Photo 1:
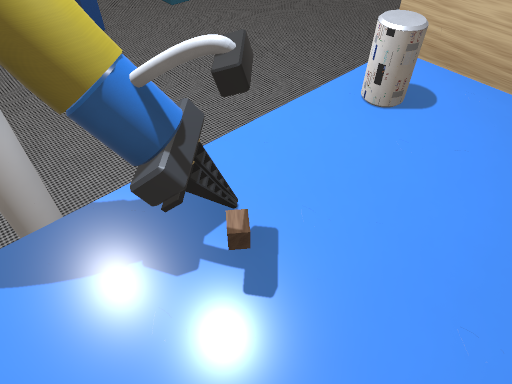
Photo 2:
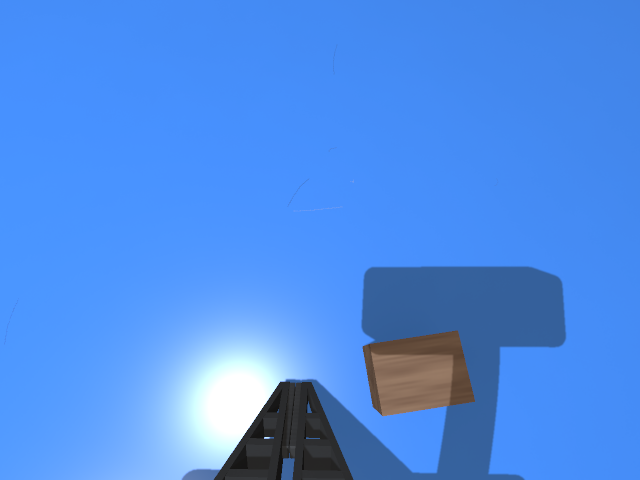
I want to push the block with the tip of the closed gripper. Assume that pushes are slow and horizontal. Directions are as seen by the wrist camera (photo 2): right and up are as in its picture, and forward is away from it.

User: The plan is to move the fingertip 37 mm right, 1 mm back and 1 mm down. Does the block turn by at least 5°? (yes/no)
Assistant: yes

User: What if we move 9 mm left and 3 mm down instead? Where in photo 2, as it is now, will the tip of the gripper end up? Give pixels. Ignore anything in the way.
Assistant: (271, 395)
